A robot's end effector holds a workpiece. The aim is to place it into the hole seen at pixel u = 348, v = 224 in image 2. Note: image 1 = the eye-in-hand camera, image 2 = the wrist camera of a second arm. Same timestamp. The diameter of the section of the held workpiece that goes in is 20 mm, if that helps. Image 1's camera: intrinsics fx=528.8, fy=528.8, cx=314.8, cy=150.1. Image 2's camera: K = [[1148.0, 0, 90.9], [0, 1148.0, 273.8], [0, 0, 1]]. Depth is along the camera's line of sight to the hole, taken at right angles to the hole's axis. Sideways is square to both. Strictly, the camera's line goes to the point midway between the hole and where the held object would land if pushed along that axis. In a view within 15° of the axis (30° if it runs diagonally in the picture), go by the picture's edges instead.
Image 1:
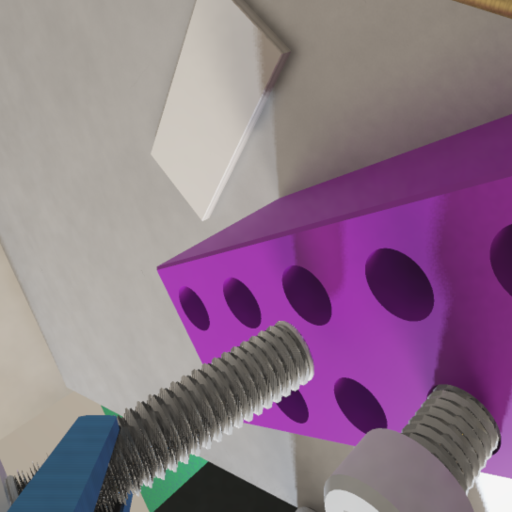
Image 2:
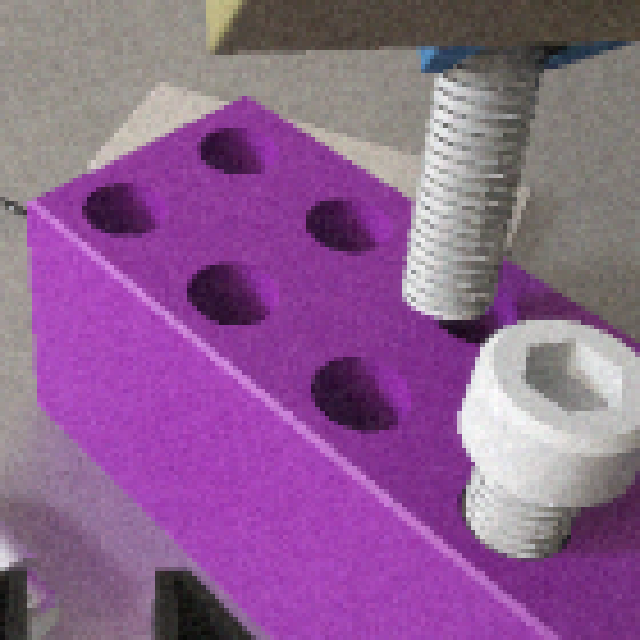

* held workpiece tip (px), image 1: (295, 349)
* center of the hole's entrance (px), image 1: (241, 303)
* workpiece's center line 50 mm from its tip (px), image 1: (137, 447)
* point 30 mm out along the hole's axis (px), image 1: (173, 350)
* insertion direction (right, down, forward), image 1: [0.66, -0.33, 0.67]
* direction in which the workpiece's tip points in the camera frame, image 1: [0.78, -0.28, 0.56]
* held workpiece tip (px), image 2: (446, 296)
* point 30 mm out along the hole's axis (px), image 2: (367, 126)
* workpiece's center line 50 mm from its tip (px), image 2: (486, 85)
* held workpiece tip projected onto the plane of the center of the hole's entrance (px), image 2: (437, 330)
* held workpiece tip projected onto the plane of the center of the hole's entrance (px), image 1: (318, 329)
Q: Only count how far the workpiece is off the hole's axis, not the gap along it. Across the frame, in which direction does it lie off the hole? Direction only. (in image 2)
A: right
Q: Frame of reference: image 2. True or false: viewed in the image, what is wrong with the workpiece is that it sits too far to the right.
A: True
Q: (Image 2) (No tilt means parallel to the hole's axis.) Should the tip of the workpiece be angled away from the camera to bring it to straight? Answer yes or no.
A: yes
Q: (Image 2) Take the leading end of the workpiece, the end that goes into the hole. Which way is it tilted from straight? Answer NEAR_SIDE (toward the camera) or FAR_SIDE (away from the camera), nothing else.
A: NEAR_SIDE
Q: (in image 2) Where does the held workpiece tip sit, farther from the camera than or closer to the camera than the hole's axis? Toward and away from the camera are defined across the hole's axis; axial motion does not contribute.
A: closer
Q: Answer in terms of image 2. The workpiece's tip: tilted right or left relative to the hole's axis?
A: right
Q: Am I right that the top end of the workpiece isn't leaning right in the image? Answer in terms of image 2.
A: Yes
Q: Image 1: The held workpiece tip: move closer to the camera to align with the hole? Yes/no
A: no
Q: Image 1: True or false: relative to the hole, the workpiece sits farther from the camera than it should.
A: False
